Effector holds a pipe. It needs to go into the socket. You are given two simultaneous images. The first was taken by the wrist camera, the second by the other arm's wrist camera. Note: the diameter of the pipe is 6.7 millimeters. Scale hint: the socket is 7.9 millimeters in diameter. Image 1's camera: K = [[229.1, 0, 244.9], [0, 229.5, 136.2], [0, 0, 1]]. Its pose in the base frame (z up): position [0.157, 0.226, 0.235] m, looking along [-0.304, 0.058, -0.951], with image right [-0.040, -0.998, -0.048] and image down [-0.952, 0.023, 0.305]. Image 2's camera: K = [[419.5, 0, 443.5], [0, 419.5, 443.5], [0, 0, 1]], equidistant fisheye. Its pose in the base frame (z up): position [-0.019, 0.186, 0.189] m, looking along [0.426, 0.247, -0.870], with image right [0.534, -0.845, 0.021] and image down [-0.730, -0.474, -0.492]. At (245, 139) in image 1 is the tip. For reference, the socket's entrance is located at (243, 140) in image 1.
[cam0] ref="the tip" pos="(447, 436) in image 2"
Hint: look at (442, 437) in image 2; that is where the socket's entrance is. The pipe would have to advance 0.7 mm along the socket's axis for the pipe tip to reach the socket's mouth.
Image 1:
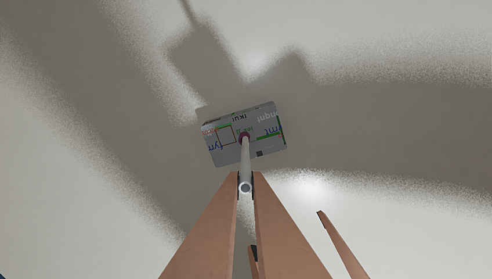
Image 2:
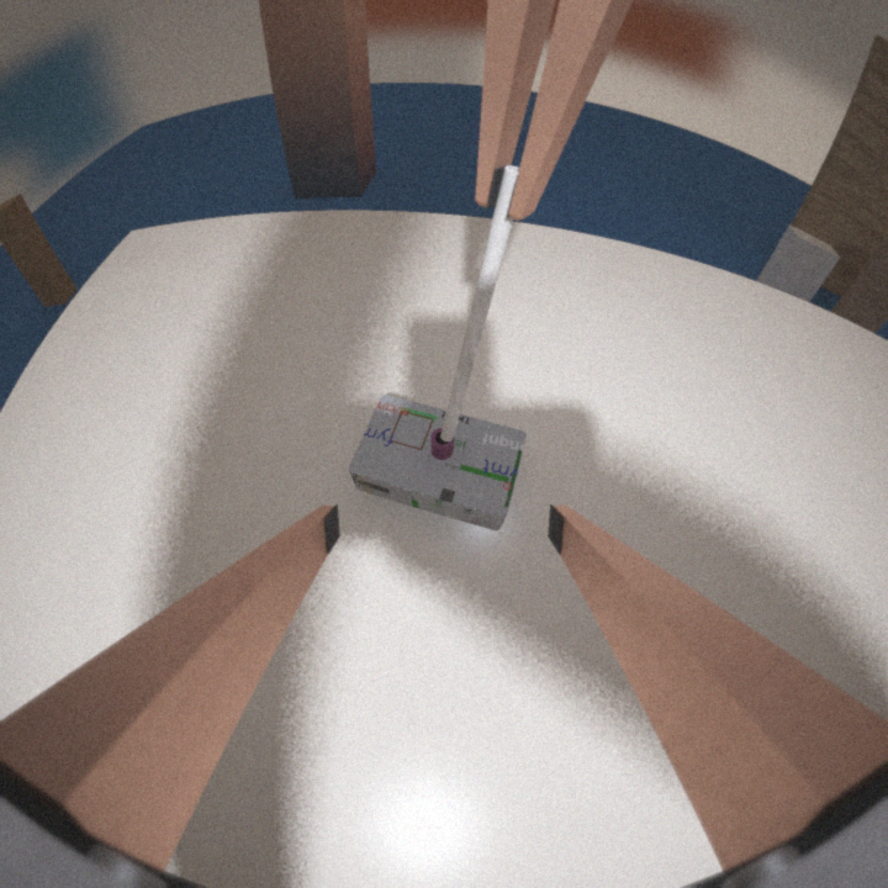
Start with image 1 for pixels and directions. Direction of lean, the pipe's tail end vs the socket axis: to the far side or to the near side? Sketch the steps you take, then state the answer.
If it were straight, the pipe would be seen about 19° from end-on
It's seen about 10° from end-on
Its tail end leans 19 - 10 = 9° to the near side, so its tip points to the far side
So: Near side
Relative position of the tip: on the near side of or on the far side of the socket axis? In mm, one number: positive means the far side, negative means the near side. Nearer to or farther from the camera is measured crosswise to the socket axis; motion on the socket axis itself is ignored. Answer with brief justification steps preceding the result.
Image 1: tip at (245, 139), socket at (243, 140)
Image 2: tip at (447, 436), socket at (442, 437)
Let g be the gap along the axis, d the offset away from image 1's camera, and s the offset to the right in image 1
s ≈ 1.3 mm
In image 1 it looks -1.6 mm out along the axis: 0.33 g + 0.95 d - 0.01 s = -1.6
In image 2 it looks 0.8 mm out along the axis: 0.5 g - 0.65 d - 0.57 s = 0.8
Solving: g = 0.6 mm, d = -1.9 mm
So: -1.9
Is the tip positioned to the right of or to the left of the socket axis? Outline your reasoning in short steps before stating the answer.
Tip at (245, 139), socket at (243, 140)
Gap along the axis ≈ 0.7 mm
Pushed straight in, it lands at (245, 138)
Its miss has a component of 1.2 px right
Scale that way ≈ 0.92 px/mm
Offset = 1.2 / 0.92 = 1.3 mm
So: Right
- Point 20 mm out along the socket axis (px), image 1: (242, 146)
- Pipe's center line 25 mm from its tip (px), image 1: (245, 143)
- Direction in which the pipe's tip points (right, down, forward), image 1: [0.00, -0.16, 0.99]
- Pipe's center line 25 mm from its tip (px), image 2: (454, 405)
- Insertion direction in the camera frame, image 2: [-0.02, 0.49, 0.87]
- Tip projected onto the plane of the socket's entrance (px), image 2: (447, 437)
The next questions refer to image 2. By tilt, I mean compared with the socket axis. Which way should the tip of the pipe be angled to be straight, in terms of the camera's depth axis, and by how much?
Away from the camera, 6°
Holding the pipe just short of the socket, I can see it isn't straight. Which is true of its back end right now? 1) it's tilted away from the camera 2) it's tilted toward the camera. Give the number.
1
